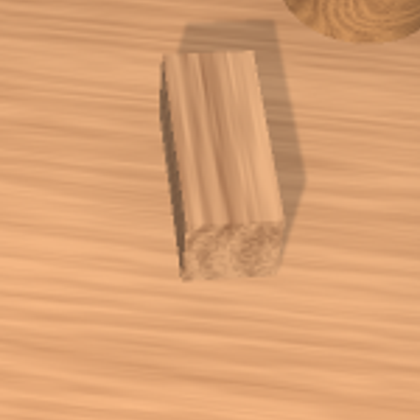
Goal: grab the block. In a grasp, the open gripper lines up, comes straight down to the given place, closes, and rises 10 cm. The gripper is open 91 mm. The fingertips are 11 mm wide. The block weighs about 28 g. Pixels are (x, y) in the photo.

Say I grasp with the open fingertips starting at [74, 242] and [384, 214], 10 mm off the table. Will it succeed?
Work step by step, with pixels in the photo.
Way in: clear.
The fingers overlap it by 15 mm from their tips.
Width at the pads: 27 mm
Once gripped, the pads press on it head-on.
Weight: about 28 g
Center of mass: [218, 163], 23 mm horizontally from the middle of where it's gripped
The pads can hold that.
Answer: Yes
